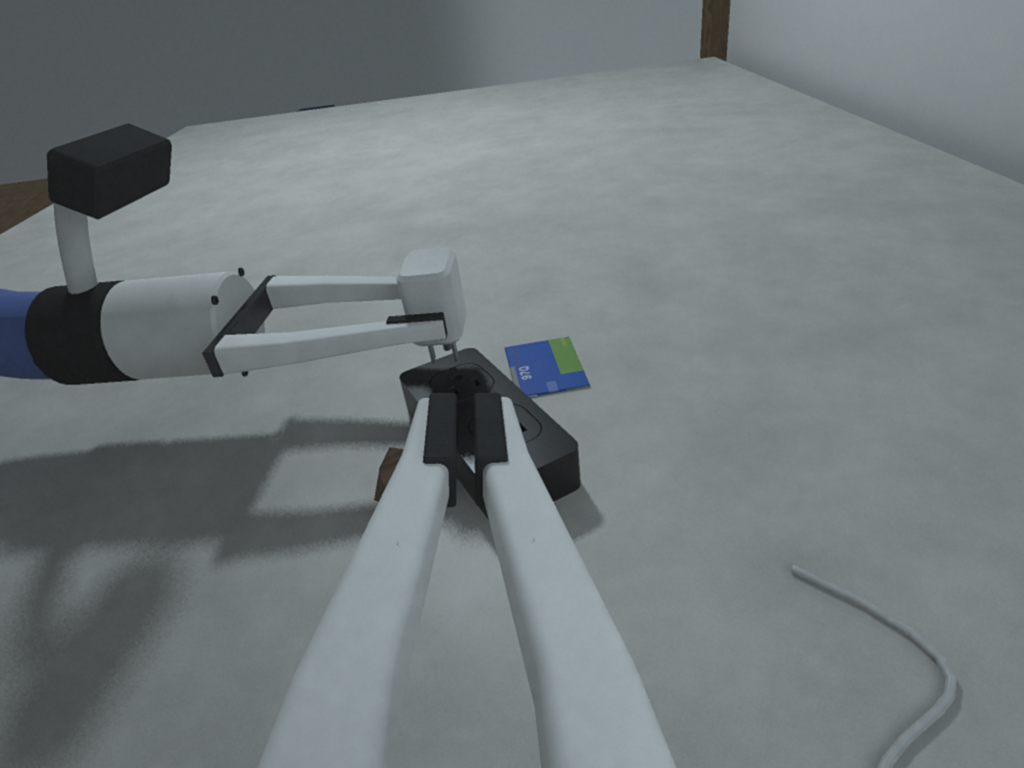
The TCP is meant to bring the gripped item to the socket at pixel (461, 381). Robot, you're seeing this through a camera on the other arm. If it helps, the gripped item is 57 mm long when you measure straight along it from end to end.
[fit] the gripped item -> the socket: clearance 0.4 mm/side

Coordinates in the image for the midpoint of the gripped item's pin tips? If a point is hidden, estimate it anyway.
[446, 354]
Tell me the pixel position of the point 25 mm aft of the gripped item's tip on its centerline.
[437, 315]
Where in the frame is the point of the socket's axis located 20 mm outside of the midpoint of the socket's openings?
[455, 350]
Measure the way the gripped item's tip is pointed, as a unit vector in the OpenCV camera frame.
[0.13, 0.82, 0.56]
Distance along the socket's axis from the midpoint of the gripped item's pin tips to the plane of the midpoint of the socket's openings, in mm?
9 mm
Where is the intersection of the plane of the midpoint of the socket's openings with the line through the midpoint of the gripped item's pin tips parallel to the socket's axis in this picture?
[448, 367]
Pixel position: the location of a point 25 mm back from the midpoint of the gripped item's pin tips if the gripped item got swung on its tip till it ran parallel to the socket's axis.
[438, 315]
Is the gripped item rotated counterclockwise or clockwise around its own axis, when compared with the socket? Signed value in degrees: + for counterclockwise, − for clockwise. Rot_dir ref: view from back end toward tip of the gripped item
-32
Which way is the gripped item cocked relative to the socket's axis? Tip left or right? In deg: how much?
1° right
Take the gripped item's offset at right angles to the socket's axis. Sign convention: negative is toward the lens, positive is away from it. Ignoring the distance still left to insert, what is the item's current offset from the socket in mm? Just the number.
17
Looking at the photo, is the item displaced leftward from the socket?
Yes
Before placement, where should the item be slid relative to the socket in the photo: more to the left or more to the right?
It should be slid more to the right.
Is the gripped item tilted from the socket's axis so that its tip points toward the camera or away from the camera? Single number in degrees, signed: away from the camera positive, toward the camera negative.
0
